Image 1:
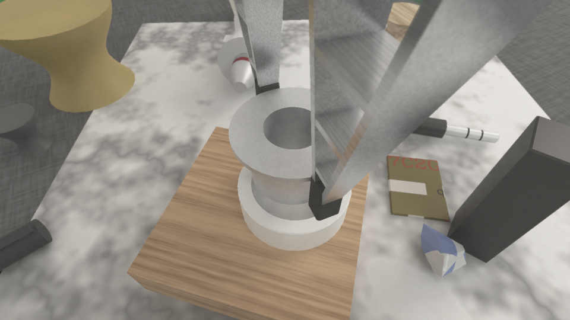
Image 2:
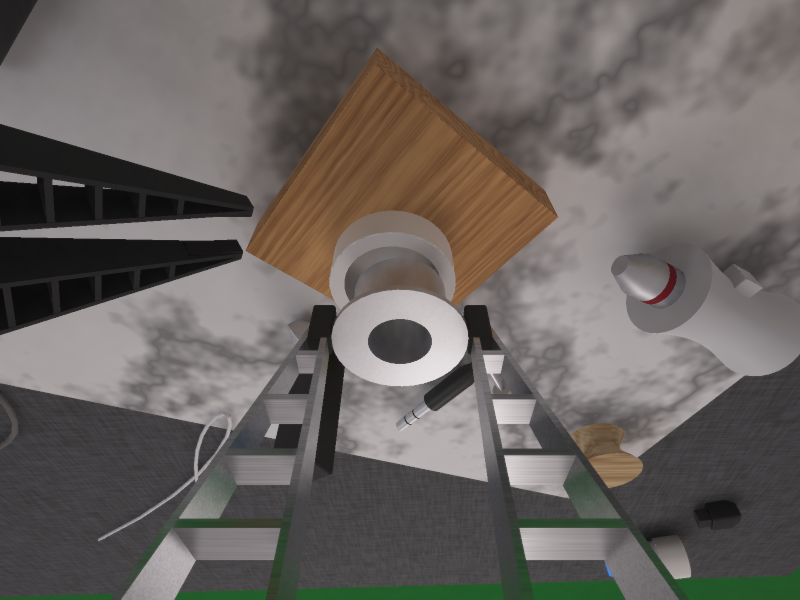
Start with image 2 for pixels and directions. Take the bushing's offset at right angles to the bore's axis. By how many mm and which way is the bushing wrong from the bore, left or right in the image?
2.7 mm right
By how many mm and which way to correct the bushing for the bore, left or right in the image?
2.7 mm left
